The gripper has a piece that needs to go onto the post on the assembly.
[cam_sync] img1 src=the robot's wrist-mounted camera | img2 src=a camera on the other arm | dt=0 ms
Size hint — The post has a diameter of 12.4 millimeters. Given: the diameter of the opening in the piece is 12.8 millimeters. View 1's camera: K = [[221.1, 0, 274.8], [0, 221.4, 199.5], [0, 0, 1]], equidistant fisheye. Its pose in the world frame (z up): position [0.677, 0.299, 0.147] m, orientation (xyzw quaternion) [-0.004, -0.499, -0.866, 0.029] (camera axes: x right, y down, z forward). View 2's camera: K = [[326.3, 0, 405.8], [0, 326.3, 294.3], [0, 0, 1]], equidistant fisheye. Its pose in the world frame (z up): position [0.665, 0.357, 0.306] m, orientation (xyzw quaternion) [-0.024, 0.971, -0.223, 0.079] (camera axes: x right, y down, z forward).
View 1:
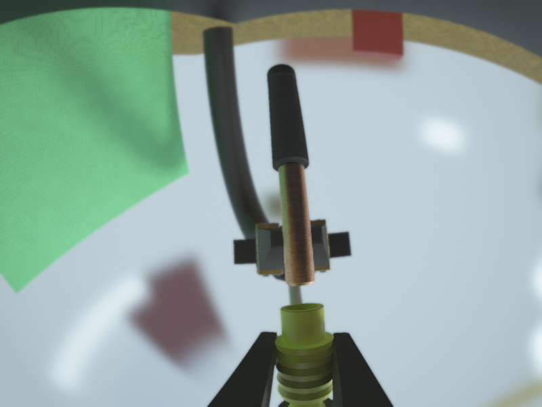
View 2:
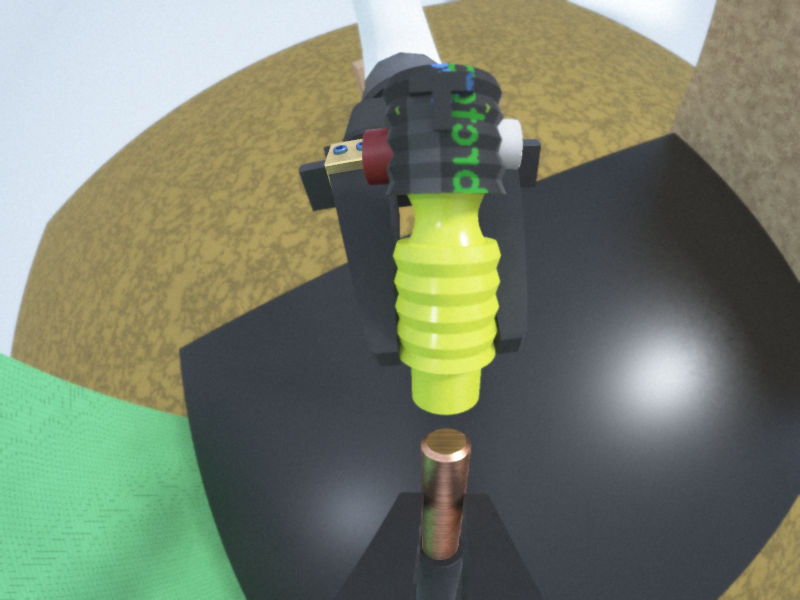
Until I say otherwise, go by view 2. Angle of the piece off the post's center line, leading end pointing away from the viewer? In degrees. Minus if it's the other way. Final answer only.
+1
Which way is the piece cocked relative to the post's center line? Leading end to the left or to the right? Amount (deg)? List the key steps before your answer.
Leading end at (445, 395)
50 mm back along its center line: (445, 189)
If it were straight, that would be at (445, 189)
The difference has a component of 0.6 px to the right
At about 4.73 px/mm, that's 0.6 / 4.73 = 0.1 mm
Its rear end leans asin(0.1 / 50) = 0° that way
=> 0°
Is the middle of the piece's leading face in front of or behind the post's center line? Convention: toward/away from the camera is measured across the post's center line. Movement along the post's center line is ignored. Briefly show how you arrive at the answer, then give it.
View 2: leading end at (445, 395), post at (446, 440)
View 1: leading end at (302, 306), post at (300, 284)
Let g be the gap along the axis, d the offset away from view 2's camera, and s the offset to the right in view 2
s ≈ -0.6 mm
In view 2 it looks 11.8 mm out along the axis: 0.74 g + 0.67 d = 11.8
In view 1 it looks 8.8 mm out along the axis: 1.0 g + 0.08 d - 0.01 s = 8.8
Solving: g = 8.1 mm, d = 8.7 mm
=> Behind
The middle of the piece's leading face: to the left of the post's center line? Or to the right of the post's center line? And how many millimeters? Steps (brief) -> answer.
Leading end at (445, 395), post at (446, 440)
Gap along the axis ≈ 8.0 mm
Pushed straight on, it lands at (444, 419)
Its miss has a component of 2.2 px to the left
Scale that way ≈ 3.89 px/mm
Offset = 2.2 / 3.89 = 0.6 mm
=> Left, 0.6 mm
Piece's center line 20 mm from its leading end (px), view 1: (304, 353)
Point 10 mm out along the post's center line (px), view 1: (301, 307)
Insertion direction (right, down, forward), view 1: [-0.06, -0.95, 0.30]
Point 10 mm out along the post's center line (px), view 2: (447, 409)
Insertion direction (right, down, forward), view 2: [0.04, 0.96, 0.28]
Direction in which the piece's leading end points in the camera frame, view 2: [0.03, 0.96, 0.29]
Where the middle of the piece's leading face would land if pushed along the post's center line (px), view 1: (300, 286)
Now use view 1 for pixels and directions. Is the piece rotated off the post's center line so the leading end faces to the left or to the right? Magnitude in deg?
0°
